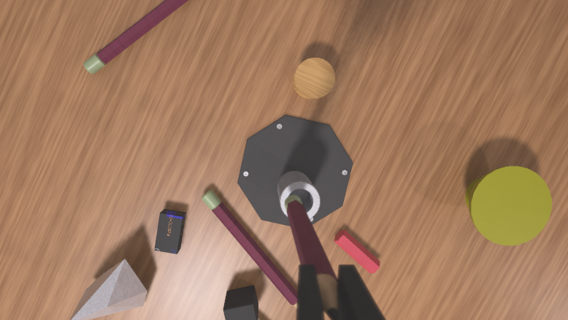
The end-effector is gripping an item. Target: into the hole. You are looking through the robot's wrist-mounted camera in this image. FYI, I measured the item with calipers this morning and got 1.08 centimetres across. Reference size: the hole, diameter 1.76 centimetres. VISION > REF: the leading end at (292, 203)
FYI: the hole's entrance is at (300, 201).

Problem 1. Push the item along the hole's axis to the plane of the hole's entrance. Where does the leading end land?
(291, 198)
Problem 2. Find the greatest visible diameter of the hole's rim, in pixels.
26 px
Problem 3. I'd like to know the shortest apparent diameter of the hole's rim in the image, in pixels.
26 px
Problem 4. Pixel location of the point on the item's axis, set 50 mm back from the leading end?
(301, 227)
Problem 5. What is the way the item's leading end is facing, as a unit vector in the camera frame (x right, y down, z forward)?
[-0.01, -0.08, 1.00]
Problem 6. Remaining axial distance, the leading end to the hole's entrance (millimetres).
Can't tell exactly from nearly end-on: about 0 to 17 mm. A side view would settle it.
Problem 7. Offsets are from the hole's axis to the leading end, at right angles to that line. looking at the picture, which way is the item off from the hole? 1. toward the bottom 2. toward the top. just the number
2
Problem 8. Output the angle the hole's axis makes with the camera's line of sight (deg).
15 deg
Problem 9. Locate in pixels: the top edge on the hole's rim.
(300, 188)
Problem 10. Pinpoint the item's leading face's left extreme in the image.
(285, 203)
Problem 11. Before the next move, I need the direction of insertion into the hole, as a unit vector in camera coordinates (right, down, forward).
[0.00, -0.08, 1.00]
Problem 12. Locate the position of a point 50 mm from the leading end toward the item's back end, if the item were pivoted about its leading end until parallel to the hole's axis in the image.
(301, 227)
